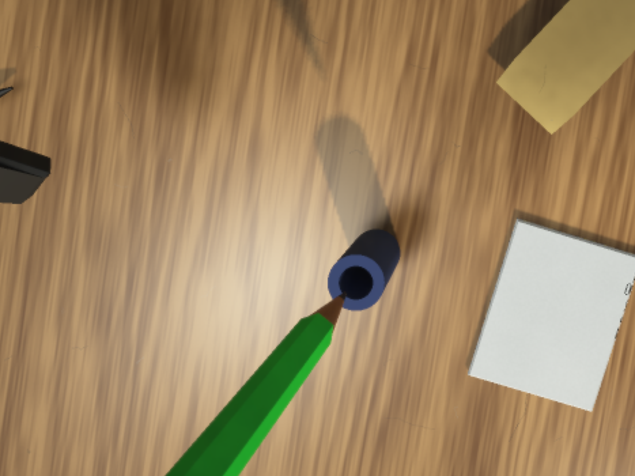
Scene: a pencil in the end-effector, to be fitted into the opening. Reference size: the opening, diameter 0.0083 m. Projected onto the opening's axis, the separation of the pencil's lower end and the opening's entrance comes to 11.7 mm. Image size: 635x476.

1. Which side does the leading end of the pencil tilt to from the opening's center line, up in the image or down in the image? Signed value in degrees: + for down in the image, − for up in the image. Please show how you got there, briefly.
Leading end at [345, 293]
50 mm back along its center line: [223, 450]
If it were straight, that would be at [252, 426]
The difference has a component of 24.0 px down in the image
At about 7.15 px/mm, that's 24.0 / 7.15 = 3.4 mm
Its back end leans asin(3.4 / 50) = 4° that way, so its leading end points up in the image
So: -4
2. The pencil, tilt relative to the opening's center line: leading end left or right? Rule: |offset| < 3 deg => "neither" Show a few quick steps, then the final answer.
Leading end at [345, 293]
50 mm back along its center line: [223, 450]
If it were straight, that would be at [252, 426]
The difference has a component of 30.5 px left
At about 7.39 px/mm, that's 30.5 / 7.39 = 4.1 mm
Its back end leans asin(4.1 / 50) = 5° that way, so its leading end points right
So: right
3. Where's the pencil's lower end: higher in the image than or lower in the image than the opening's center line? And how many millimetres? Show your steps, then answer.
Leading end at [345, 293], opening at [355, 282]
Gap along the axis ≈ 11.7 mm
Pushed straight in, it lands at [357, 275]
Its miss has a component of 7.1 px up in the image
Scale that way ≈ 4.07 px/mm
Offset = 7.1 / 4.07 = 1.7 mm
So: higher, 1.7 mm
